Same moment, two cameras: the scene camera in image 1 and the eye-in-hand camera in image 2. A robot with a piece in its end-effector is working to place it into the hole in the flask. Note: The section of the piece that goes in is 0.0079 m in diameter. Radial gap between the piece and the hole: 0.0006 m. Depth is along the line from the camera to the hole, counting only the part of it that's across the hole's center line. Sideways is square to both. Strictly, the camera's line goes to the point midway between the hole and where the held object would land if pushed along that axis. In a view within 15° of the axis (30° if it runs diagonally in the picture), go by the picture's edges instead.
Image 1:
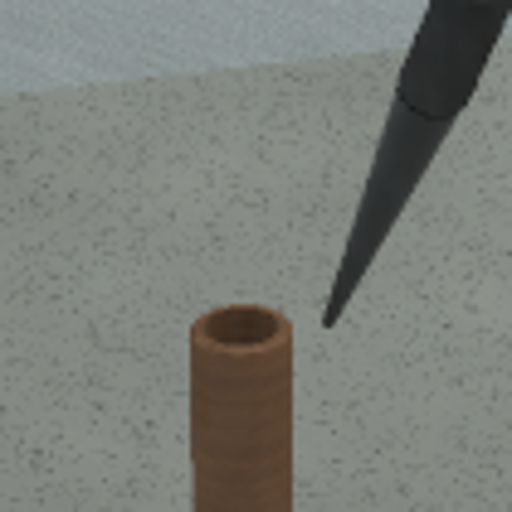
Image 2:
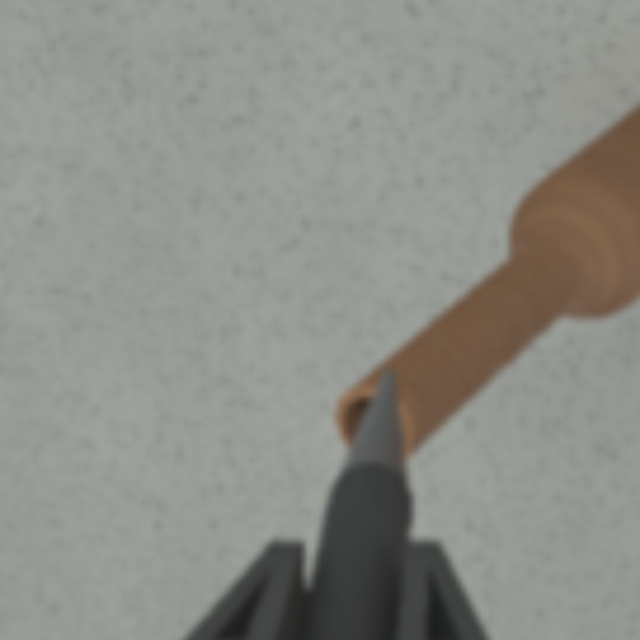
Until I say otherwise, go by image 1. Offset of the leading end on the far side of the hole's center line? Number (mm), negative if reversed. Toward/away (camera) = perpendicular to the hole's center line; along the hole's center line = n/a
-5.0
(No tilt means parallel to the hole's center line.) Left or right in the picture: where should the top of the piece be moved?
Left
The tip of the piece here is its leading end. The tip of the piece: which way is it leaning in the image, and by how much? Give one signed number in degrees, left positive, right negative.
12.5°
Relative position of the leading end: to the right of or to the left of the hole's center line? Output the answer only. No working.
Right
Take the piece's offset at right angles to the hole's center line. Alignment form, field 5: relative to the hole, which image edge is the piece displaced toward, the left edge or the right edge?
Right edge
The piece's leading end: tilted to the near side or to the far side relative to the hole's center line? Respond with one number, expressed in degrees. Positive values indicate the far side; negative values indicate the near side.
28.4
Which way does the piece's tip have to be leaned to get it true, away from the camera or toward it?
Toward
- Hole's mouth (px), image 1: (241,326)
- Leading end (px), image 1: (327,323)
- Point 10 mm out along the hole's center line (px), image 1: (241,254)
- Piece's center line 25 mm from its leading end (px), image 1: (378,211)
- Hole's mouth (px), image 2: (373,429)
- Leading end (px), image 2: (389,375)
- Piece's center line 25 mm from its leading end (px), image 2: (381,430)
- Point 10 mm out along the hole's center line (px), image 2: (332,464)
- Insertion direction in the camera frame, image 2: [0.48, -0.46, 0.74]
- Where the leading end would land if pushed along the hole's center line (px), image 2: (401,365)
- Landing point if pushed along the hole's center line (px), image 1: (327,345)
